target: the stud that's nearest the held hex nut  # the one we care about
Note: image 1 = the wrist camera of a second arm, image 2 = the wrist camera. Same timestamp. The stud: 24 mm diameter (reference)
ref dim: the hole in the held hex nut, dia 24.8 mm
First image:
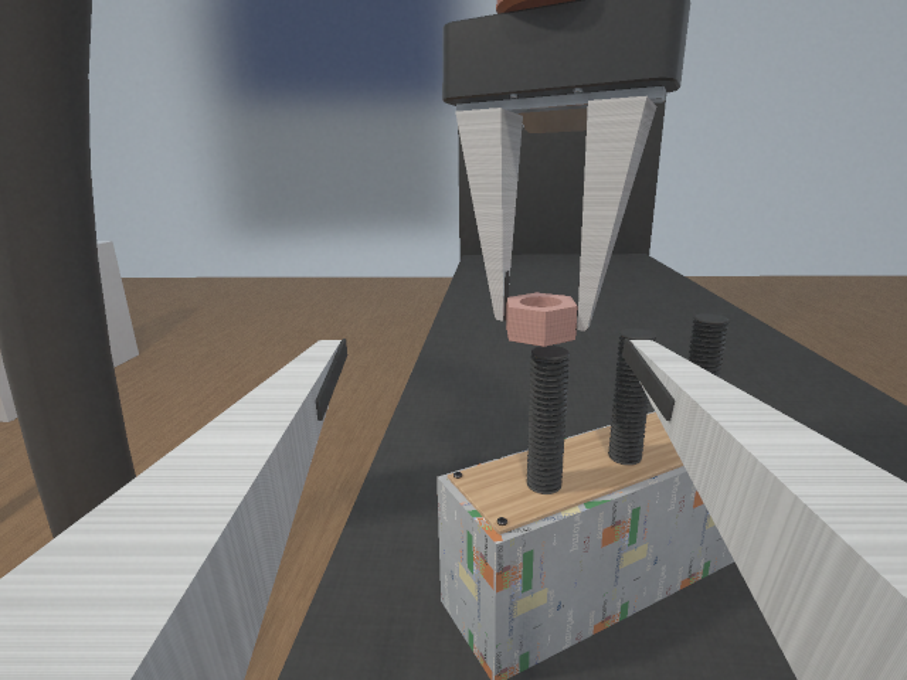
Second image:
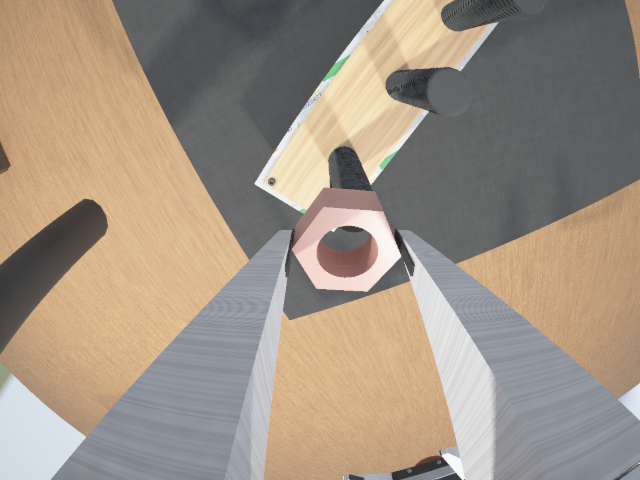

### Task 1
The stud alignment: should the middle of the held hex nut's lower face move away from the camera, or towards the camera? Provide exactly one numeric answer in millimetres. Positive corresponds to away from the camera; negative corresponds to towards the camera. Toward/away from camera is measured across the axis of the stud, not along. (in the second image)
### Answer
-1.9

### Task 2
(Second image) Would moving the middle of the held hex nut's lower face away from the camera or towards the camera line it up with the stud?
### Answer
Towards

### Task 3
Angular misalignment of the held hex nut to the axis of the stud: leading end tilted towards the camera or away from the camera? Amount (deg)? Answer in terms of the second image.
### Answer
1 degree towards

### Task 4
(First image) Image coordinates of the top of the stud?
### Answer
(550, 351)

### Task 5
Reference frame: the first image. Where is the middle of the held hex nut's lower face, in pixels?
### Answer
(539, 334)

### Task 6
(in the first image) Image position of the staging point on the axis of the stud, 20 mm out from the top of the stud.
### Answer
(551, 319)

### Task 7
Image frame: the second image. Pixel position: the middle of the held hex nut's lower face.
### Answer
(344, 228)

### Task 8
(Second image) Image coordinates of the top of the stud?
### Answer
(355, 212)

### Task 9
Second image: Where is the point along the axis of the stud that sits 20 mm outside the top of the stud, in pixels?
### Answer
(360, 231)

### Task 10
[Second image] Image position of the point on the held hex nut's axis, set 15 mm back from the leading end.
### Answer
(346, 245)

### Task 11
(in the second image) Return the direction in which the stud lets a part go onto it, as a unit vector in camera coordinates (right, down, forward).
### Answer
[0.00, -0.49, 0.87]

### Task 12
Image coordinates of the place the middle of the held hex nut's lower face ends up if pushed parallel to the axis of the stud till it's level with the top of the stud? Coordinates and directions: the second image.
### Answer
(343, 218)

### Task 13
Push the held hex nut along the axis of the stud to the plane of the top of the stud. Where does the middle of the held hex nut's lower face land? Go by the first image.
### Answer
(539, 351)

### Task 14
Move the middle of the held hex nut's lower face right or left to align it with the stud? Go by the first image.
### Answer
Right

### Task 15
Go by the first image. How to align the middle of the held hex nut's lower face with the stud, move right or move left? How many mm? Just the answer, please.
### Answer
6.7 mm right
